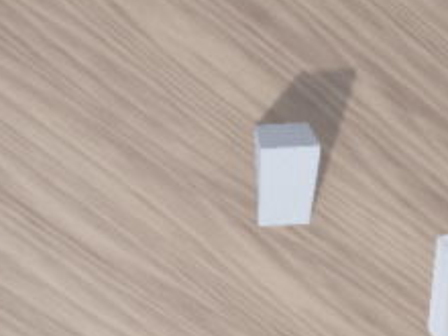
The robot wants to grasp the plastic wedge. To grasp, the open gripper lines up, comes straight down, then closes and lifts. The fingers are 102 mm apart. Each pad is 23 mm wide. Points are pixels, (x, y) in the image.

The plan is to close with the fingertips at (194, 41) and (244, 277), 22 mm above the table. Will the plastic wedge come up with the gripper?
No
